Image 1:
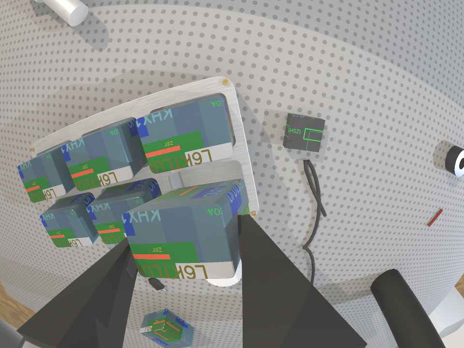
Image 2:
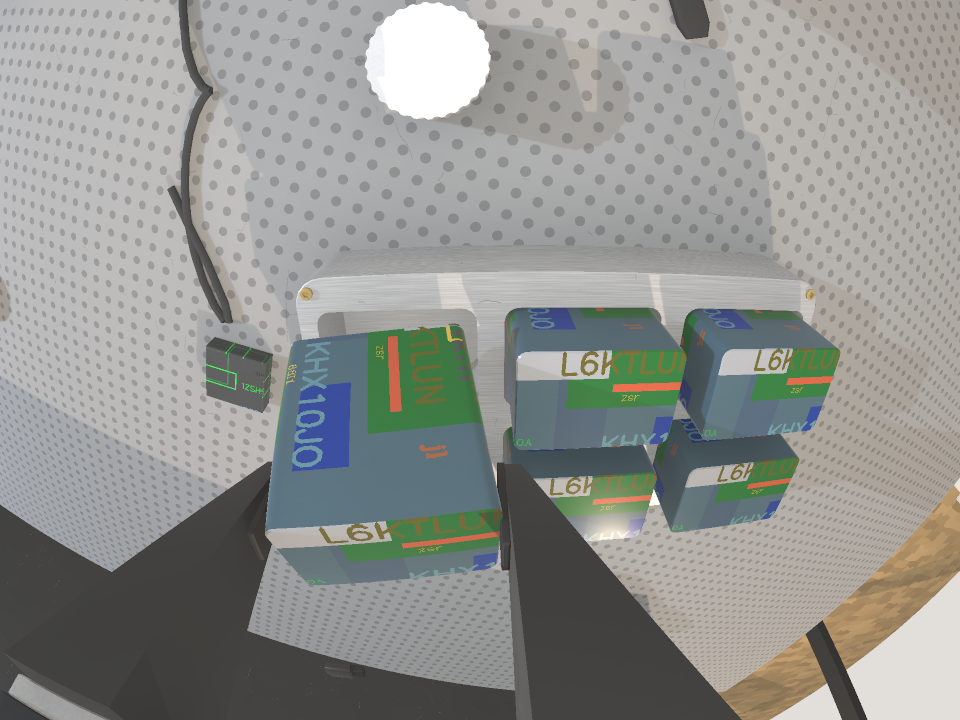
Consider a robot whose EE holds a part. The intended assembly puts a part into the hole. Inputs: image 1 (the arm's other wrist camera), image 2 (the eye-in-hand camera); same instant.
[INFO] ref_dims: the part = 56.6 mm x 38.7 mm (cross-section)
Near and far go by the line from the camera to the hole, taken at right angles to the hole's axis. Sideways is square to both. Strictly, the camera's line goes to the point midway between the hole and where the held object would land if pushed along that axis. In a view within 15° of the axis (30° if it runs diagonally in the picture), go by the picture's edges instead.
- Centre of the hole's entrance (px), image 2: (398, 361)

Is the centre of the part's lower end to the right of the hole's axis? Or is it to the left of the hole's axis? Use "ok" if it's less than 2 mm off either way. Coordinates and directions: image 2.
Left
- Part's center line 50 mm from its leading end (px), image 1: (185, 234)
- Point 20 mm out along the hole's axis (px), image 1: (206, 202)
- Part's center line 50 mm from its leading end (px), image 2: (387, 503)

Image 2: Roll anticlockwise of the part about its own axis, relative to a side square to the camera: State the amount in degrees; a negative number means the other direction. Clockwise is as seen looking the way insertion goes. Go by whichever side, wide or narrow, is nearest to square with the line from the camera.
7
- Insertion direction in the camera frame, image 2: [-0.01, -0.48, 0.88]
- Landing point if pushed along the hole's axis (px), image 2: (391, 347)
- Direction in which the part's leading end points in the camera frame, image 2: [-0.16, -0.69, 0.70]
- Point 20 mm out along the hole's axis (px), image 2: (390, 389)
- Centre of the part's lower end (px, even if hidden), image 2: (382, 373)
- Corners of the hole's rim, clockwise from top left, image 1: (166, 174), (239, 158), (249, 205), (182, 218)
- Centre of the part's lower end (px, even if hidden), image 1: (211, 208)
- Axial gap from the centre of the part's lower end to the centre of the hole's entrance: 20 mm
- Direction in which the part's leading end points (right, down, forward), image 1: [0.20, -0.14, 0.97]
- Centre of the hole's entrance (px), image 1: (208, 190)

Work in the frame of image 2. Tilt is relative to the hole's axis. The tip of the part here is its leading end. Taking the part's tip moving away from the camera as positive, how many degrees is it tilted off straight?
-12°

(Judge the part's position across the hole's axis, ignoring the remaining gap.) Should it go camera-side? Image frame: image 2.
No.
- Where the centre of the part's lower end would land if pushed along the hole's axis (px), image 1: (213, 196)
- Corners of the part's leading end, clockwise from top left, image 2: (290, 341), (462, 322), (463, 400), (317, 416)

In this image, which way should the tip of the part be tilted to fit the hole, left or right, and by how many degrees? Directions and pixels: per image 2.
Right, 14 degrees

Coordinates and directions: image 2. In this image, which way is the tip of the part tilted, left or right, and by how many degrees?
Left, 14 degrees

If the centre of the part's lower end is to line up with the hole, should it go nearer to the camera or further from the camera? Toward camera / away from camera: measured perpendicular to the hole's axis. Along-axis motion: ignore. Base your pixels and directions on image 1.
Nearer

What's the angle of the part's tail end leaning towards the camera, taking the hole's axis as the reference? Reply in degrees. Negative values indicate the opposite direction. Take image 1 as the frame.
11

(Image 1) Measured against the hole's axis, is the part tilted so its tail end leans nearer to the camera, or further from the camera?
Nearer
